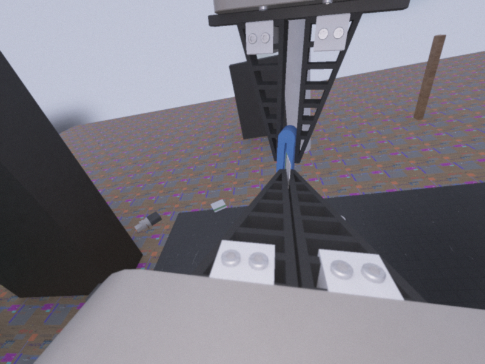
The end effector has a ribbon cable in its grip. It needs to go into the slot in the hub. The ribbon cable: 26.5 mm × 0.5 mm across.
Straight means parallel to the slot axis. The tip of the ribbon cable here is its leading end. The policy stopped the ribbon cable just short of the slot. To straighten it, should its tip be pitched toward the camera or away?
Its tip should be pitched toward the camera.

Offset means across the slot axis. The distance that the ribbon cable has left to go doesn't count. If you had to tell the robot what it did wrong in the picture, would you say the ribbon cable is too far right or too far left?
I'd say it's too far right.

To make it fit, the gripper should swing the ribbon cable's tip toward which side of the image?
Right

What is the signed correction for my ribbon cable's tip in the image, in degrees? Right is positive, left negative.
11°
